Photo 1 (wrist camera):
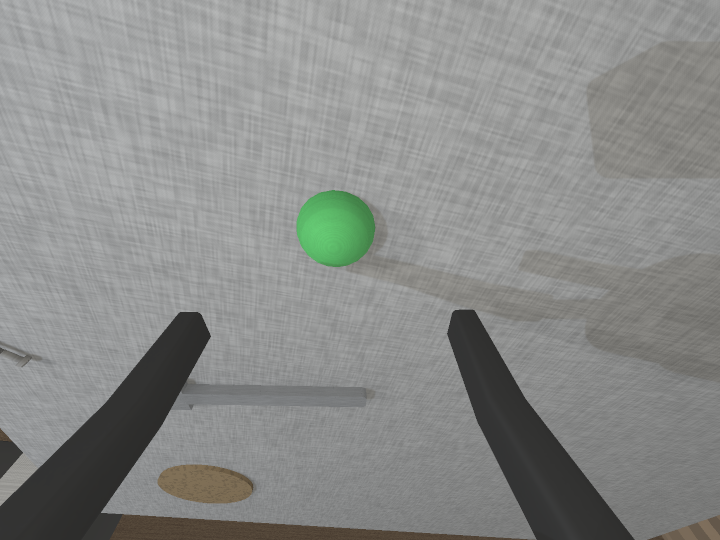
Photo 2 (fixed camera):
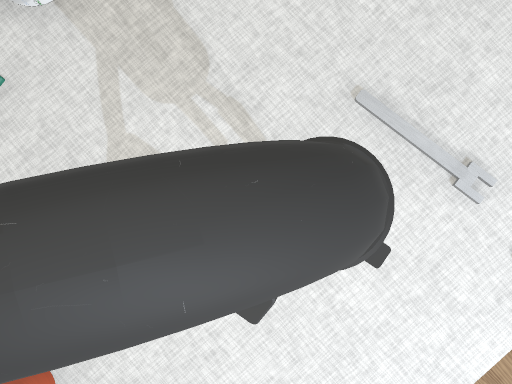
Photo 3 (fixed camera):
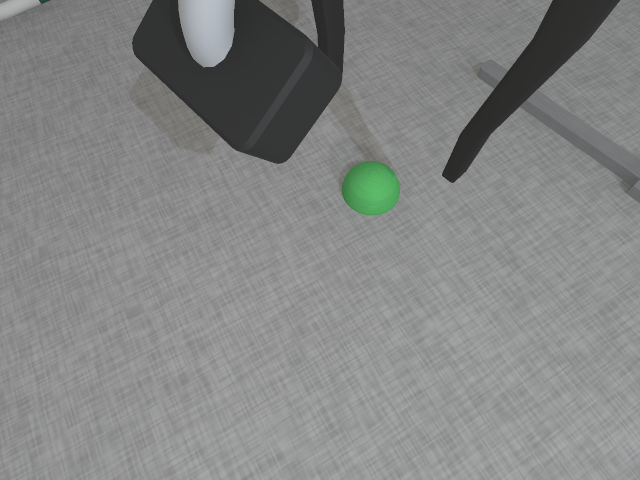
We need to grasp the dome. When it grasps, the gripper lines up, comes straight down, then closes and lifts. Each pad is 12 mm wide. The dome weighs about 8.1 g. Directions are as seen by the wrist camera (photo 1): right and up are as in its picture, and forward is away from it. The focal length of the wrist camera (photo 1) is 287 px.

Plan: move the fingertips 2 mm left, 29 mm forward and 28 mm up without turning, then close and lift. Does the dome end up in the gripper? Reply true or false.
false
